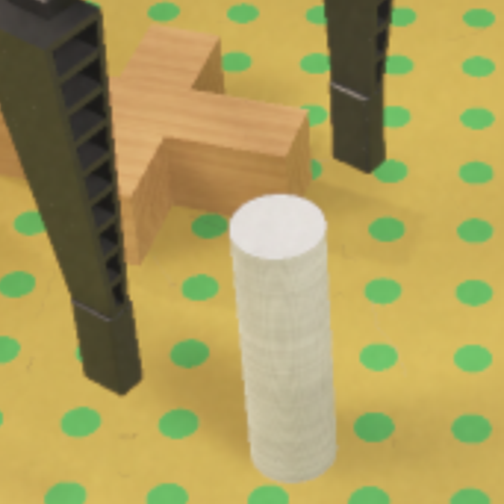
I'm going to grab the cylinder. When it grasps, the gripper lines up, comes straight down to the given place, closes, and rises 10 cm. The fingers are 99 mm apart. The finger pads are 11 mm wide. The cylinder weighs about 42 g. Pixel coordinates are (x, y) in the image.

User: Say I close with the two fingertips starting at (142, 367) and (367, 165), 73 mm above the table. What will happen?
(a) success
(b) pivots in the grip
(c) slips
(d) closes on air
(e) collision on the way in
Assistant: a
